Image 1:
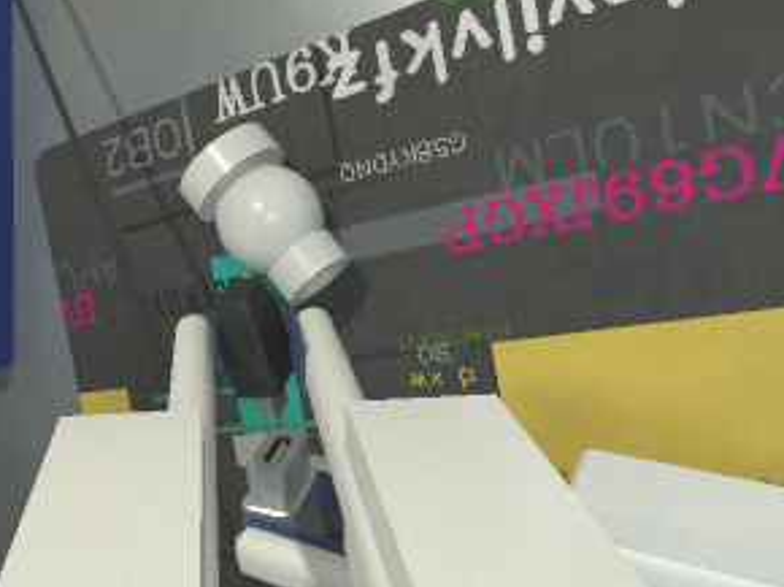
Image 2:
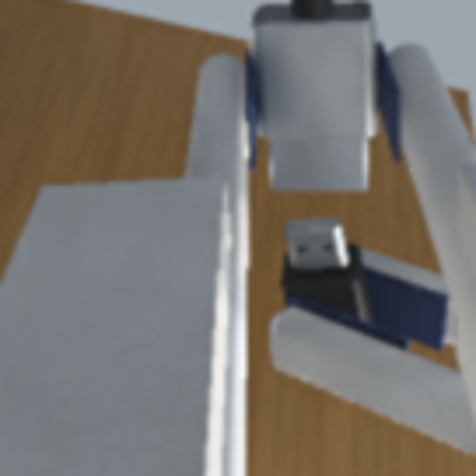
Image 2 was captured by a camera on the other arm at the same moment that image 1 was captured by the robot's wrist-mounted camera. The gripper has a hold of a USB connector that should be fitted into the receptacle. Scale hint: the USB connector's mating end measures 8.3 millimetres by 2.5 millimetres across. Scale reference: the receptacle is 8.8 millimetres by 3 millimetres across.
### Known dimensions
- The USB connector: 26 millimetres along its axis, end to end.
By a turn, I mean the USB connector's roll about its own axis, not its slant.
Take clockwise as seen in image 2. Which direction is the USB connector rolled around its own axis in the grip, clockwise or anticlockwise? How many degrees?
anticlockwise, 24°
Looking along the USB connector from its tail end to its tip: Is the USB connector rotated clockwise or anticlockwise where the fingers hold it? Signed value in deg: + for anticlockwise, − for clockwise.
-24
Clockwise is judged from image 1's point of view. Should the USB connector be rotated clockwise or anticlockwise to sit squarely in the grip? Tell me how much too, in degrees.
anticlockwise, 24°
